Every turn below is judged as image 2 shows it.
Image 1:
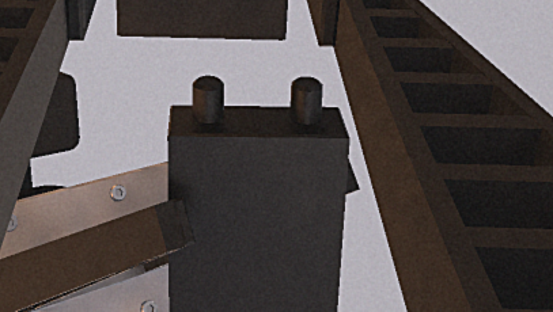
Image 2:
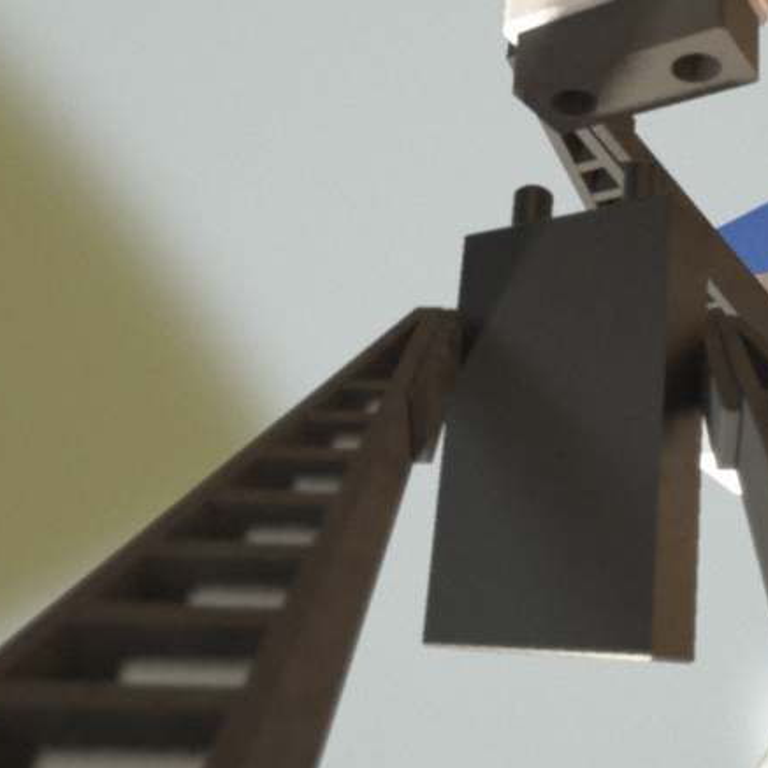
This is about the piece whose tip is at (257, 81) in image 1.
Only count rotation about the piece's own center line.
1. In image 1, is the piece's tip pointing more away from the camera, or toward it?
toward
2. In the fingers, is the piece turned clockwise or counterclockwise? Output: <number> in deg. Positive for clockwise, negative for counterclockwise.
-31.2
